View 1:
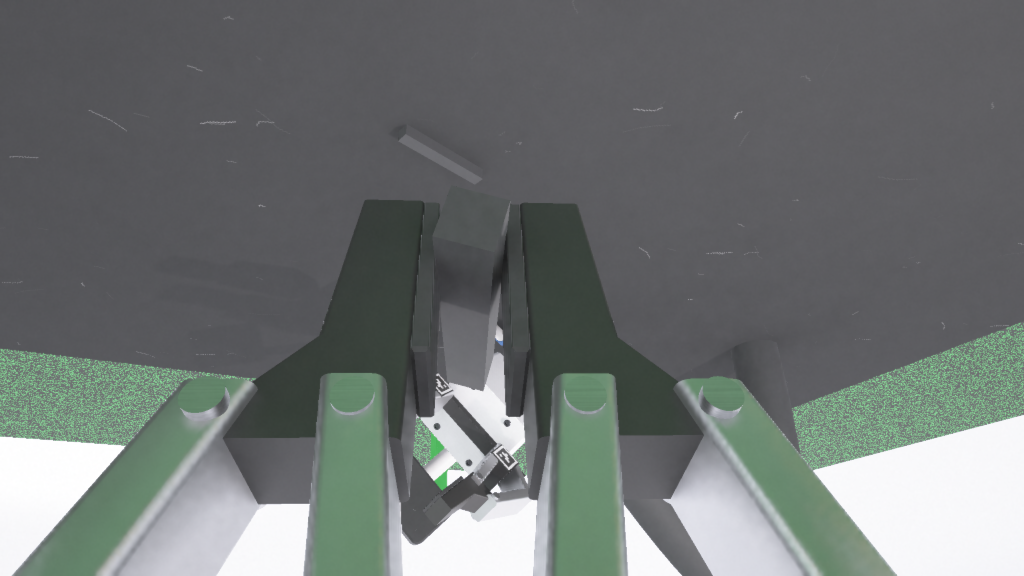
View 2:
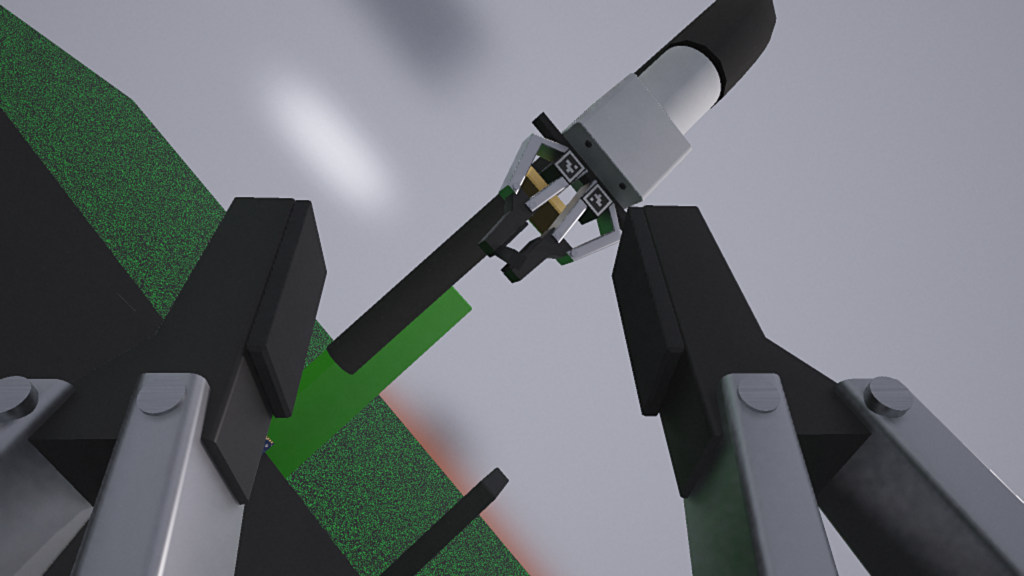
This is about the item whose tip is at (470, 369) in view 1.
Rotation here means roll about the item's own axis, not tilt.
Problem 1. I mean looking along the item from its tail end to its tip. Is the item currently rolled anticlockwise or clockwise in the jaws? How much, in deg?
clockwise, 15.5°
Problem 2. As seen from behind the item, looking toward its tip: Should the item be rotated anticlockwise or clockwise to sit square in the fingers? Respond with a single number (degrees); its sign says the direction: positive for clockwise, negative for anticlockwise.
-15.5
